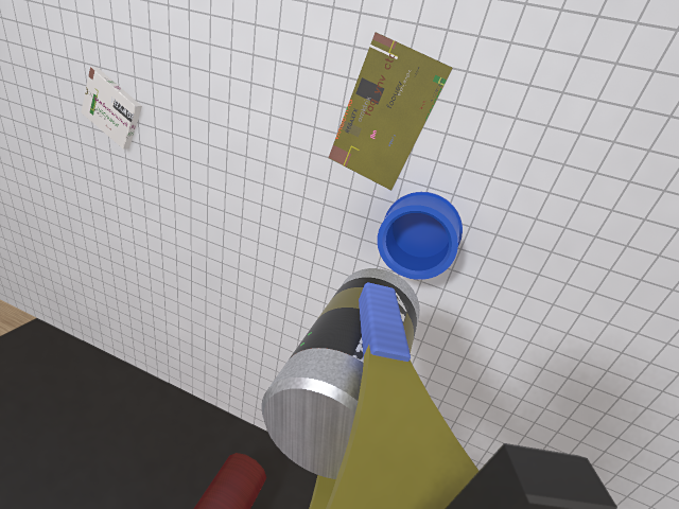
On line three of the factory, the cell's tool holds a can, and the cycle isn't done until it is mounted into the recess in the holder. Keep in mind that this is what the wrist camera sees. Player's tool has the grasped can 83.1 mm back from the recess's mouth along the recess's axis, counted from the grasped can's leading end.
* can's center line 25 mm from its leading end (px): (364, 335)
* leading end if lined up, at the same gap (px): (390, 308)
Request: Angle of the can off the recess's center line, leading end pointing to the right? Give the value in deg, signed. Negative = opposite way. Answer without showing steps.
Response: 0
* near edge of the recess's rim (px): (428, 216)
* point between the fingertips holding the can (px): (356, 341)
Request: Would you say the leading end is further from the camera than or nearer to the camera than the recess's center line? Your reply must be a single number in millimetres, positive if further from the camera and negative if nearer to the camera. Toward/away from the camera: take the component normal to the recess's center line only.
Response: 0.0
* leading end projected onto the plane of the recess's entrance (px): (407, 240)
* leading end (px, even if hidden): (378, 303)
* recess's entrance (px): (416, 243)
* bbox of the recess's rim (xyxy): [385, 213, 448, 271]
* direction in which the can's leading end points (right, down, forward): [0.33, -0.39, 0.86]
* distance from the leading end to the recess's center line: 5.9 mm
